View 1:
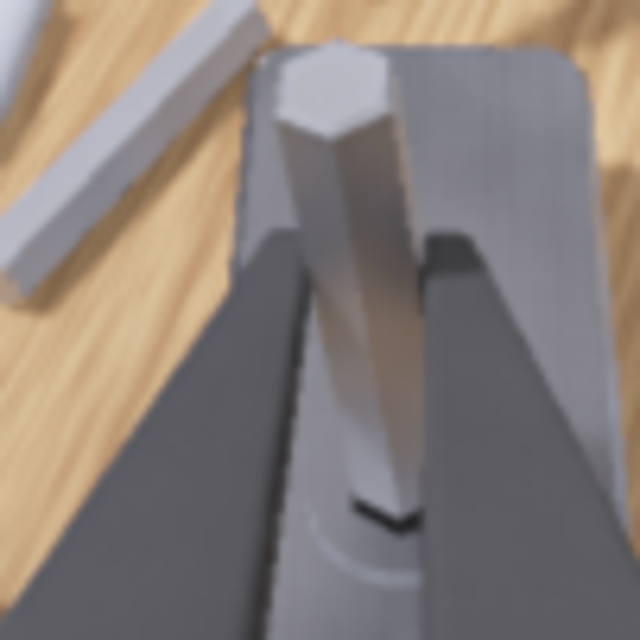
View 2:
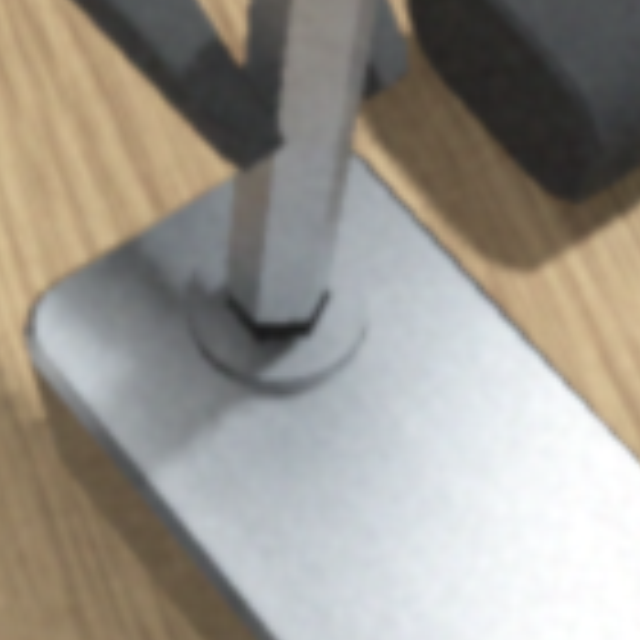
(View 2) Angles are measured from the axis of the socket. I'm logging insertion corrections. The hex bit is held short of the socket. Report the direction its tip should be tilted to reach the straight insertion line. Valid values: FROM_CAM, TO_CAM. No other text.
FROM_CAM
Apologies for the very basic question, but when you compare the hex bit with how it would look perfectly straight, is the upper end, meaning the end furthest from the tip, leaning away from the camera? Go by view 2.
Yes
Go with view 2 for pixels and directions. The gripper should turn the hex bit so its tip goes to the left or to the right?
So the tip goes to the right.
